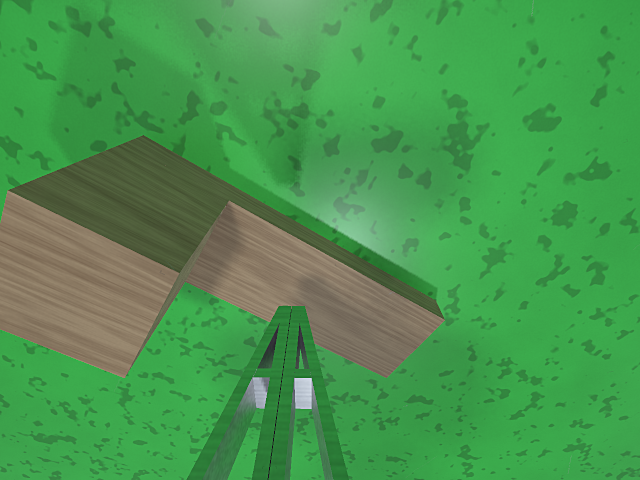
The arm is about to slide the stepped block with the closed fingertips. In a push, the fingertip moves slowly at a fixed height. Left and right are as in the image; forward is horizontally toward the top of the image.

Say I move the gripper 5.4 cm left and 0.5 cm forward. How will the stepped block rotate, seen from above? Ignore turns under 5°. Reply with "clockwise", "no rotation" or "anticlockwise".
no rotation
